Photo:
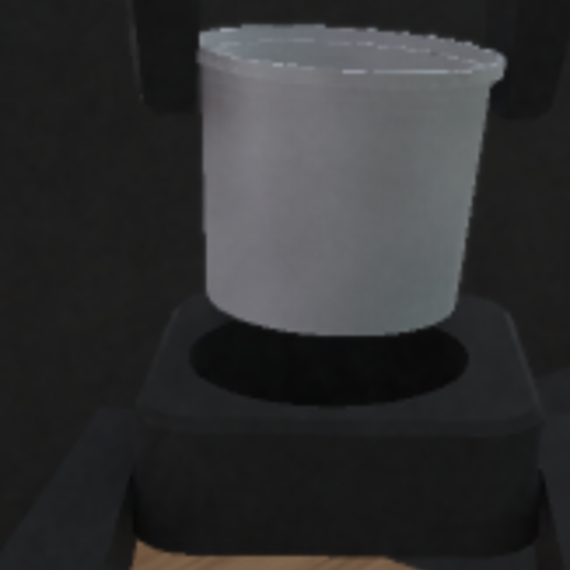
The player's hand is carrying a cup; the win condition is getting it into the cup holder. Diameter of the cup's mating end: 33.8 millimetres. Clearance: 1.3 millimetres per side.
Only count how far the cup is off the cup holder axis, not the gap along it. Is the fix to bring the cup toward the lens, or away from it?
Toward the lens, 9 mm.

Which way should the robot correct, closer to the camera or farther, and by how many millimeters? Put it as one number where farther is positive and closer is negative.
-9 mm

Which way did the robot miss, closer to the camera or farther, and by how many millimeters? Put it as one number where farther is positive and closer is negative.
+9 mm

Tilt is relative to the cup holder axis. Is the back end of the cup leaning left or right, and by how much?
Right, 2°

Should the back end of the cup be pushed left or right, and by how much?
Left, 2°

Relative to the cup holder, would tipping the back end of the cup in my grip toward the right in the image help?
No
